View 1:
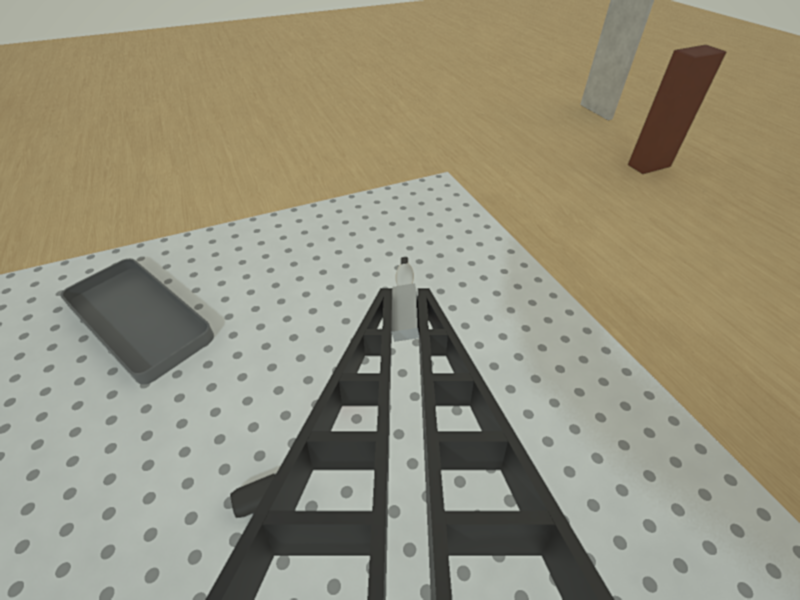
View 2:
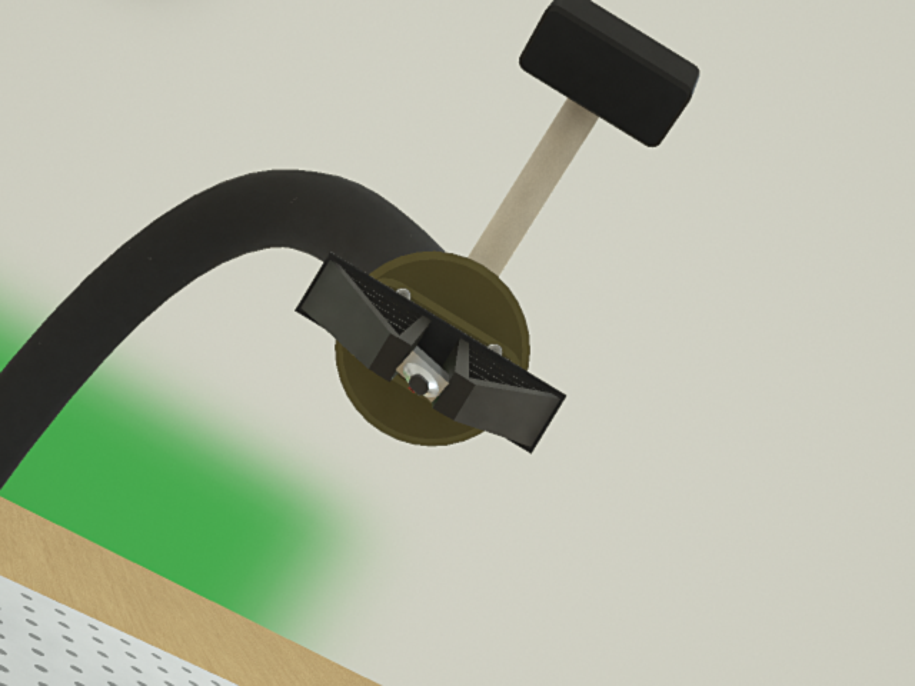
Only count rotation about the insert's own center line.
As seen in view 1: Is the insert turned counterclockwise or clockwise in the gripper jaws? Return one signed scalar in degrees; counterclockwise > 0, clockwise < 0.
11
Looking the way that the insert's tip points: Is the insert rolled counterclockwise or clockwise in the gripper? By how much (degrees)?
11 degrees counterclockwise
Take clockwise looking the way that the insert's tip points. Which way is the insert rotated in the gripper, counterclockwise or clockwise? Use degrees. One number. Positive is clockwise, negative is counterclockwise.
-11
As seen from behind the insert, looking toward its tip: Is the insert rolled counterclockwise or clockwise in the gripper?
counterclockwise
